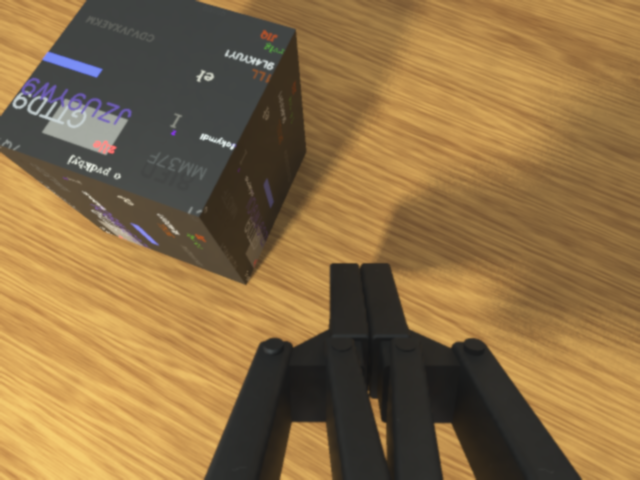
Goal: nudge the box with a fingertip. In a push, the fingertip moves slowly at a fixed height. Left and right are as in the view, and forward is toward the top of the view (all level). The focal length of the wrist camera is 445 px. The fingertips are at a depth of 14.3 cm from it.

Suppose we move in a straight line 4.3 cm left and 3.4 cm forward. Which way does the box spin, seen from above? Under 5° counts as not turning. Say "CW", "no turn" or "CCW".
no turn
